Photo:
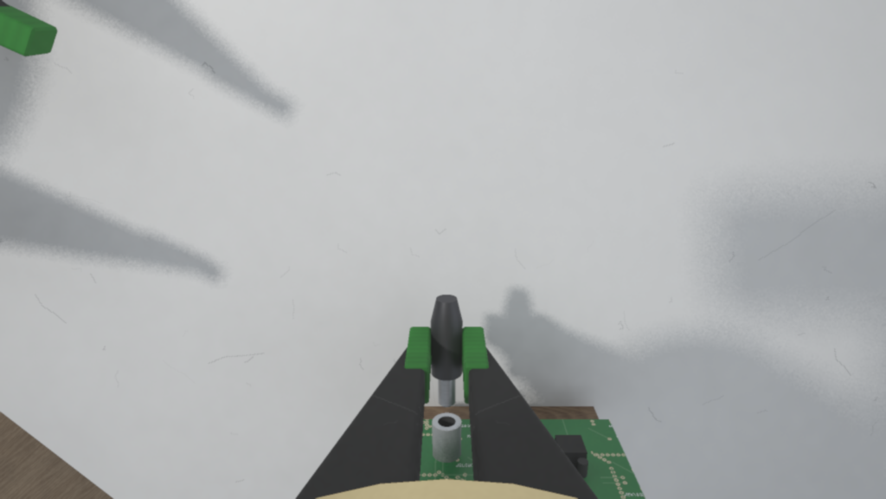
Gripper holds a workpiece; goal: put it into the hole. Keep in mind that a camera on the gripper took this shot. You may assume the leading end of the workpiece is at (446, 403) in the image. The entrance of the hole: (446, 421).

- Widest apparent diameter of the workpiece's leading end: 12 px
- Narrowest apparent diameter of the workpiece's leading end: 7 px
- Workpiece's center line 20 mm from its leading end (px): (446, 345)
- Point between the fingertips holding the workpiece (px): (446, 343)
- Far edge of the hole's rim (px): (446, 416)
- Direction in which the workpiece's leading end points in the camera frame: [0.00, 0.95, 0.31]
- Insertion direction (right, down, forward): [0.00, 0.95, 0.31]
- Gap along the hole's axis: 8.7 mm
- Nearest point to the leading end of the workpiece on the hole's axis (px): (446, 398)
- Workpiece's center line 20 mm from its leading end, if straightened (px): (446, 345)
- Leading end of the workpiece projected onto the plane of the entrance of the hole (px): (446, 427)

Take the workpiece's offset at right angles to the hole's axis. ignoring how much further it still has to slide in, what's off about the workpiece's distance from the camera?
it's too close

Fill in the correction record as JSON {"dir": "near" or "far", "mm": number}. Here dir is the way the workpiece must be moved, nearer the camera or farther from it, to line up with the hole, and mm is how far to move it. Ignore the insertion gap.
{"dir": "far", "mm": 3.1}

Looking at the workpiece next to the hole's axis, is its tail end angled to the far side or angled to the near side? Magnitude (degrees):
0 degrees
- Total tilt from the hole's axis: 0 degrees
